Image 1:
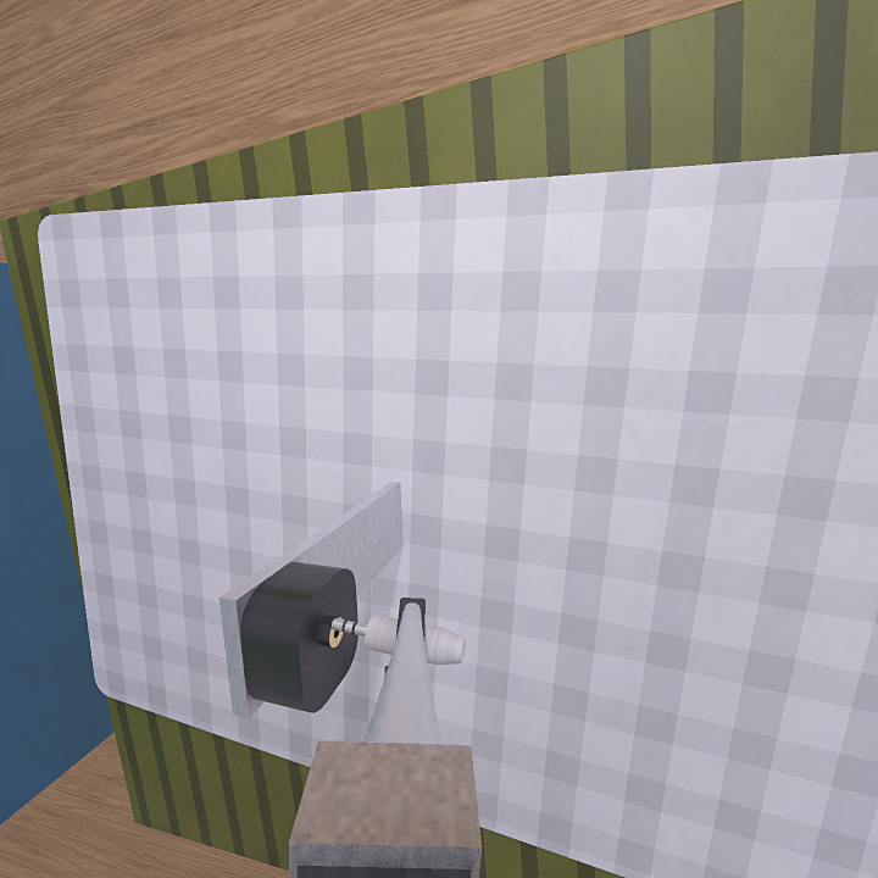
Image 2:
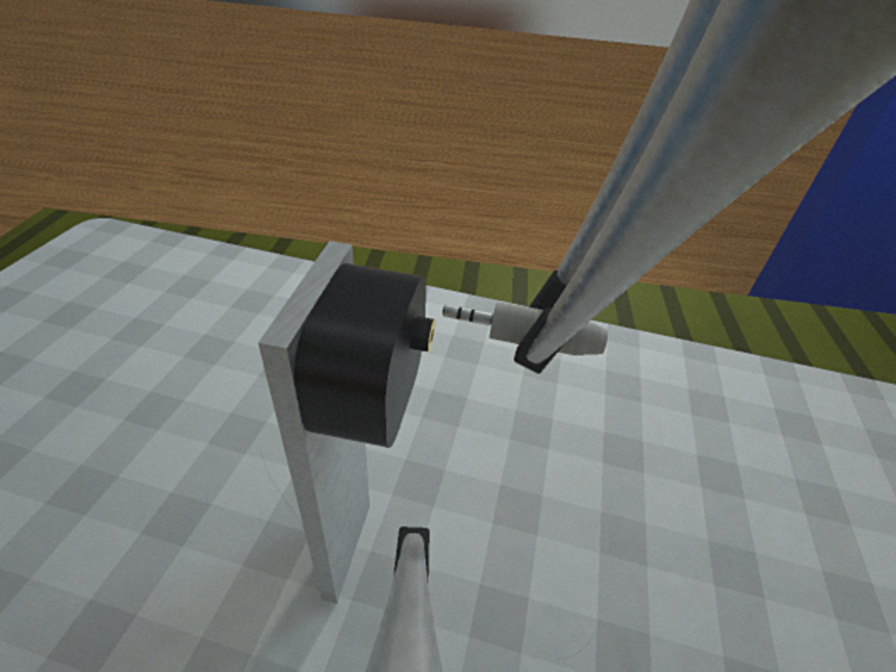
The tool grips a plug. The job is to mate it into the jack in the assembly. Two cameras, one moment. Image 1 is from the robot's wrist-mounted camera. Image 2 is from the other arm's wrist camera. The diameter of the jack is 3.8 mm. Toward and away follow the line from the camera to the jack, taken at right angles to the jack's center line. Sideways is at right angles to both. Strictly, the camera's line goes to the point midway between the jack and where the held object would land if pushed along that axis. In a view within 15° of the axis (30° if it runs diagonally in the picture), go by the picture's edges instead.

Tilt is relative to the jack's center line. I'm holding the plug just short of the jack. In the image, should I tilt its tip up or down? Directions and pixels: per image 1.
Down

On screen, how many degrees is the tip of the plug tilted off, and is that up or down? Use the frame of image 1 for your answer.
2°, up

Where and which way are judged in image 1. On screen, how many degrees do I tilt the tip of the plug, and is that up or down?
2°, down

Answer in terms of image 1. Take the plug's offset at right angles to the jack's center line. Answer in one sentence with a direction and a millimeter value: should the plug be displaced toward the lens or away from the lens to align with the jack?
It should be displaced 7.2 mm away from the lens.

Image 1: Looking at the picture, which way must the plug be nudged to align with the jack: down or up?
Down

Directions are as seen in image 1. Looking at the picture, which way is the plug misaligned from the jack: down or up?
Up
